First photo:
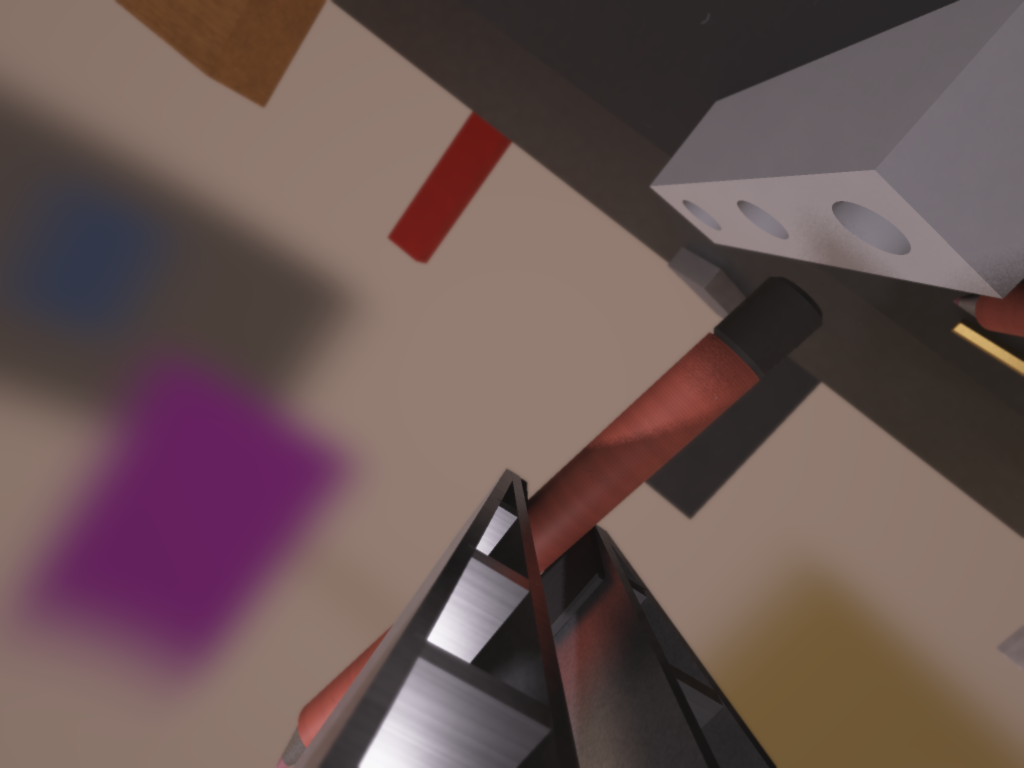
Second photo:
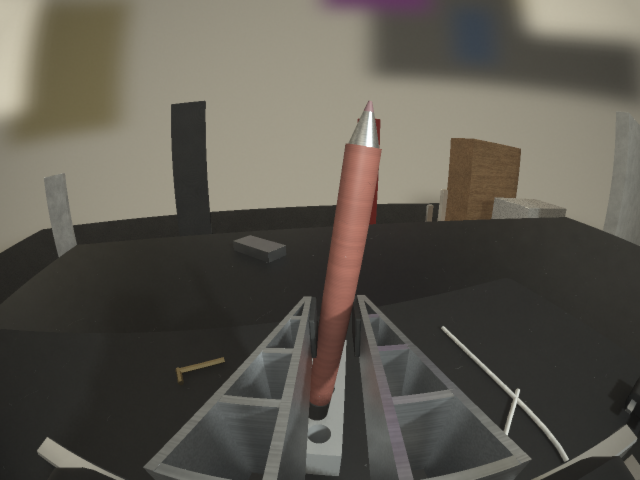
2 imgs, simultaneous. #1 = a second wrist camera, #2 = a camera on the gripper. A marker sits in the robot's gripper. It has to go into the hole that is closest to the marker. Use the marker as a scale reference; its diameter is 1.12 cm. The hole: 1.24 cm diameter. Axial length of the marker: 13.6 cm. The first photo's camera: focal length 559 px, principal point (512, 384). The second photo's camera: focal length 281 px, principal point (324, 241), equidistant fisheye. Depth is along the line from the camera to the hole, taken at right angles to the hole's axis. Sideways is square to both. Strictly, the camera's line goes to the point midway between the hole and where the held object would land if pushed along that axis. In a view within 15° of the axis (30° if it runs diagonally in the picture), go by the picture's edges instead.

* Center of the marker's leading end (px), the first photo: (799, 296)
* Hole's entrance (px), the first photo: (869, 228)
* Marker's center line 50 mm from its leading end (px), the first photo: (574, 499)
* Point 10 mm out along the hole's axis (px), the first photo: (819, 283)
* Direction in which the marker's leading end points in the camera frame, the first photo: [0.70, -0.69, -0.20]
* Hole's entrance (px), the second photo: (318, 433)
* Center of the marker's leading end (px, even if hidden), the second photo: (316, 412)
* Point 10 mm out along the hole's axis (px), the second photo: (318, 423)
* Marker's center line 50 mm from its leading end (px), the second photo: (330, 339)
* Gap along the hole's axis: 1.2 cm
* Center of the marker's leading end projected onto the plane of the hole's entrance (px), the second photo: (316, 425)
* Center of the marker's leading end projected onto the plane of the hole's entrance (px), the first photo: (855, 234)

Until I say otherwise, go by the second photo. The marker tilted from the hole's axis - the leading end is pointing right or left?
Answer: Left

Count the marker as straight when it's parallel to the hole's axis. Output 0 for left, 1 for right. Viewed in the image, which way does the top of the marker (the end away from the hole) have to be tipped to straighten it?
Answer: 0

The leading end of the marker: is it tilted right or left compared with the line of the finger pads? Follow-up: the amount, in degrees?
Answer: Left, 9.7°

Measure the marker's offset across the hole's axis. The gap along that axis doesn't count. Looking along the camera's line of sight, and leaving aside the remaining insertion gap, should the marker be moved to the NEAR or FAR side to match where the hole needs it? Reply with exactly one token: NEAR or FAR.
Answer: NEAR

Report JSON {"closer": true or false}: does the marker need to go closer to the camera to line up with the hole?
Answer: {"closer": true}

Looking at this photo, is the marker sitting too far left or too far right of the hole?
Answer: It's sitting too far left.

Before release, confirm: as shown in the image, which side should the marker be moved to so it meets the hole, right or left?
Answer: Right

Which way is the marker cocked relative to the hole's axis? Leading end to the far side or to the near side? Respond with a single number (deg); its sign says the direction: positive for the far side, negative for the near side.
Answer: 0.4

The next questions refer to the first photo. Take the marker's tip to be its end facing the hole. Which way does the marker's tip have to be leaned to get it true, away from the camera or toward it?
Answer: Toward
